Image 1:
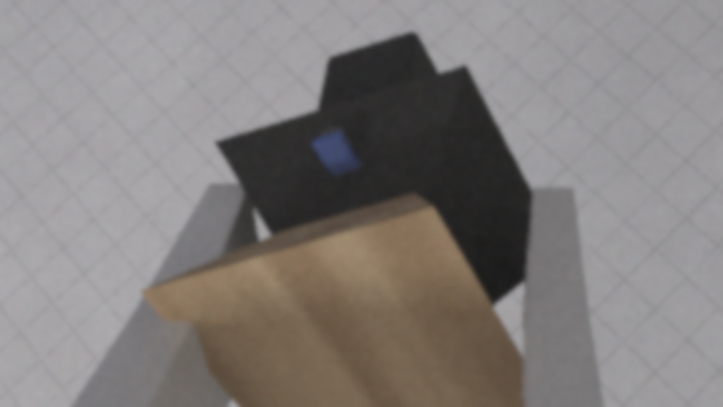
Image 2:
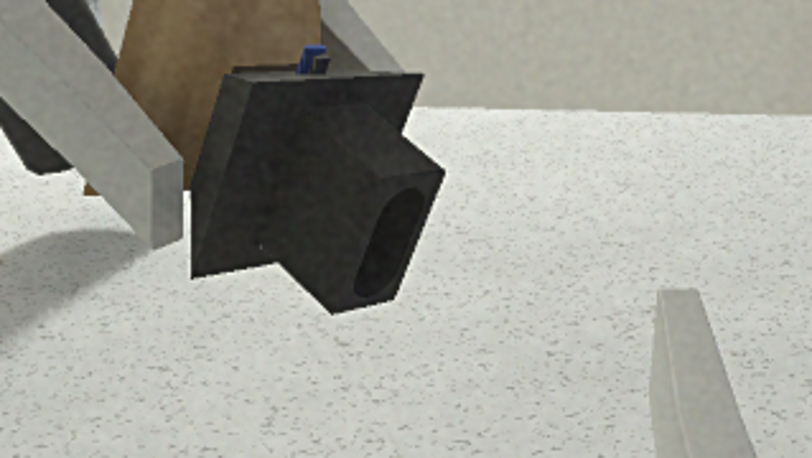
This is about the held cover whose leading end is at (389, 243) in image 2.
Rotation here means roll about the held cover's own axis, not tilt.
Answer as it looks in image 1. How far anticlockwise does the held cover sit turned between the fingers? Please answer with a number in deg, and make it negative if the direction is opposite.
20
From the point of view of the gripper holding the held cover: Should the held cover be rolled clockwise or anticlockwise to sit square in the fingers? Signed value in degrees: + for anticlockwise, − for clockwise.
-20
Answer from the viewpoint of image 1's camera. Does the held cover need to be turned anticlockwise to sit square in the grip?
no
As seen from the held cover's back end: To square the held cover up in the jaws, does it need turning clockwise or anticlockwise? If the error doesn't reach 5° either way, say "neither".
clockwise
